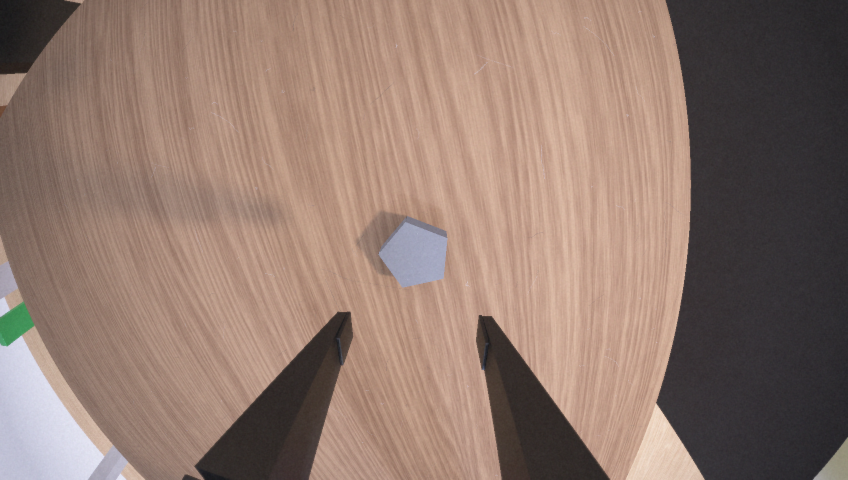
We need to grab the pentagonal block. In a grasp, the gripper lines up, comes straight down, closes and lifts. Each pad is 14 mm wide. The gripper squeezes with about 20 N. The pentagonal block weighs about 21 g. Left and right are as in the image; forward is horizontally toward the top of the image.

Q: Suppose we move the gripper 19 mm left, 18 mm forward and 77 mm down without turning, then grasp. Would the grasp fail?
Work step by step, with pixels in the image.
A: Open fingertips: [346, 232] and [433, 234]
Their height above the table: 23 mm
Way in: clear.
Between the pads: nothing. They close 7 mm short of it.
Answer: Yes.

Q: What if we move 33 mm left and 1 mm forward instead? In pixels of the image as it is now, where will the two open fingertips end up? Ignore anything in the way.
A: [283, 318] and [400, 326]

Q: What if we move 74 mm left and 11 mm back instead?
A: [221, 330] and [316, 343]
